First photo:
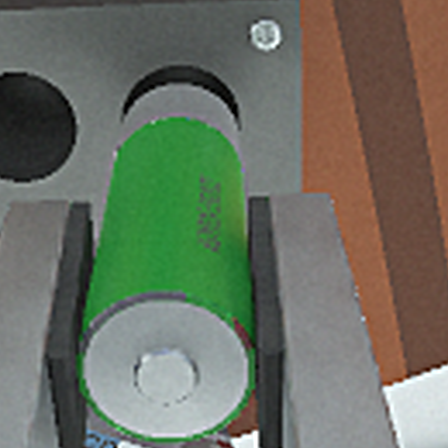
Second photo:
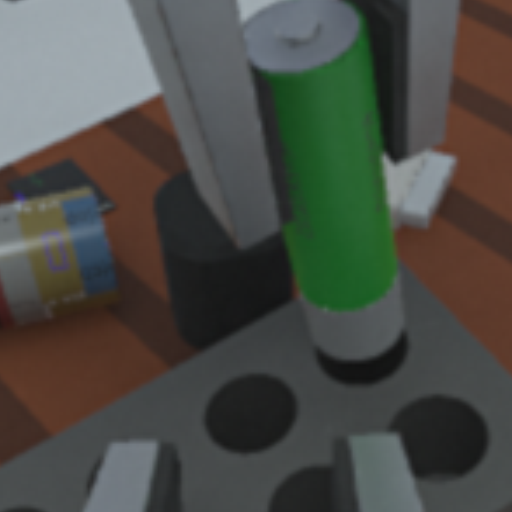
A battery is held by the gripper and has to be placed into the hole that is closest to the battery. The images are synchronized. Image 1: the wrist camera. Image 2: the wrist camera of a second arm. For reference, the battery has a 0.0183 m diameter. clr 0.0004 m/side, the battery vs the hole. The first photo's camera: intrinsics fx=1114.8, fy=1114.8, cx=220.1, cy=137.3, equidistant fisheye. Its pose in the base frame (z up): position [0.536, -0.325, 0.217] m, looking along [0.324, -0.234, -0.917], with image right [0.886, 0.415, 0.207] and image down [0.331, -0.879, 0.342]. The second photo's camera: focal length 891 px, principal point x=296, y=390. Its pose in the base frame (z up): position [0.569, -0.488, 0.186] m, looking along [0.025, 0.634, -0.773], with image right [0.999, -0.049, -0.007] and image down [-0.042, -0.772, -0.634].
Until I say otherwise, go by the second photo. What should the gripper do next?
It's lined up and straight, so push it straight in.
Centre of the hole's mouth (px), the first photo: x=180, y=121
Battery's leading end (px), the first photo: x=179, y=140
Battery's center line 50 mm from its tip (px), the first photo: x=170, y=299
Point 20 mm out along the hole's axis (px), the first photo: x=178, y=169
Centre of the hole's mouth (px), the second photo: x=361, y=347
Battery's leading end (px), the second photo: x=356, y=323
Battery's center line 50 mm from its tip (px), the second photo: x=316, y=120
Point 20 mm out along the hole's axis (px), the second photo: x=349, y=284
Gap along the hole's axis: 8.2 mm
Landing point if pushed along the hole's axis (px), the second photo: x=361, y=347
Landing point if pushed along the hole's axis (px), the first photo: x=180, y=121
